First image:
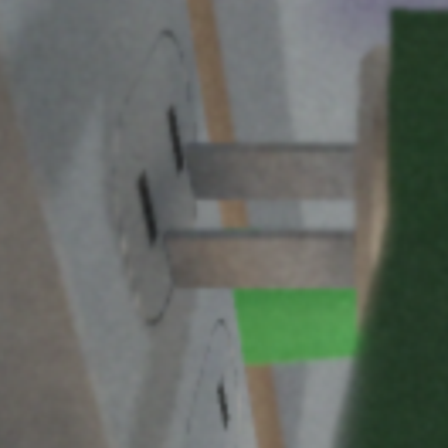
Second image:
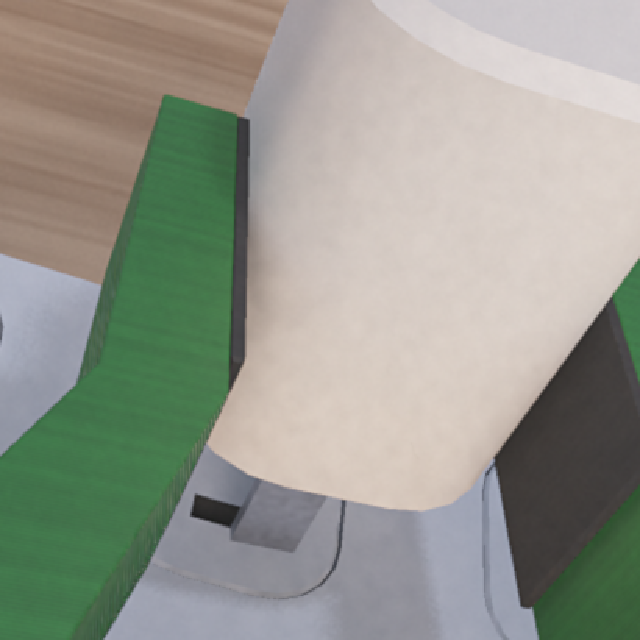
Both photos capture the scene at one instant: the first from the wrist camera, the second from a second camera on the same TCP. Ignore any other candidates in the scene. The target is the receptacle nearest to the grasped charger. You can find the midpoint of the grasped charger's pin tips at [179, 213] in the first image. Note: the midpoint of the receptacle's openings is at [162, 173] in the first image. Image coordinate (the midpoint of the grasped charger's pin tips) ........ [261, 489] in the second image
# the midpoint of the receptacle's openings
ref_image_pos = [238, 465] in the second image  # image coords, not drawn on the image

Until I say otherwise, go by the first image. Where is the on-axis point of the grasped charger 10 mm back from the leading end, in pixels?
[282, 213]
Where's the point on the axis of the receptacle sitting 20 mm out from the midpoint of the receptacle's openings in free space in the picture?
[364, 171]
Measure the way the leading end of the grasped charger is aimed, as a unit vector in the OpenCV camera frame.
[-1.00, 0.00, -0.01]
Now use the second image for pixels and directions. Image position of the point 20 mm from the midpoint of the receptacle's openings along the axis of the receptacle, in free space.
[299, 335]
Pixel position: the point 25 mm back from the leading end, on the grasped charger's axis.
[354, 315]
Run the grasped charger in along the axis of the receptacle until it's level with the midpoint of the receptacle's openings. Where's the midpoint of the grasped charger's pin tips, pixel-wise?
[255, 500]
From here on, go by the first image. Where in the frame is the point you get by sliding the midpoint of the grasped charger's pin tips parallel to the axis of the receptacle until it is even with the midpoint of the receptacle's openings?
[158, 213]
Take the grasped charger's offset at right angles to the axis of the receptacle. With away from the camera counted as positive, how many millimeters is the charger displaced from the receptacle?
-1.9 mm
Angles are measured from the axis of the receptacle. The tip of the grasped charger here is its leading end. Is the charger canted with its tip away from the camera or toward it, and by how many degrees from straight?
Tip toward the camera, 2°
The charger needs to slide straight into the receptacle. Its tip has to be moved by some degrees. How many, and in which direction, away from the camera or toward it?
2 degrees, away from the camera.
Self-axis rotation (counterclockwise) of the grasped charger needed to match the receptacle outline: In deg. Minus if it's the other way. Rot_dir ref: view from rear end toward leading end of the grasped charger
-7
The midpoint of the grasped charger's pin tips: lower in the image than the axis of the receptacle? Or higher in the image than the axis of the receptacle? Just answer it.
lower
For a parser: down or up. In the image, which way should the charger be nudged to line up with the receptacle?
up
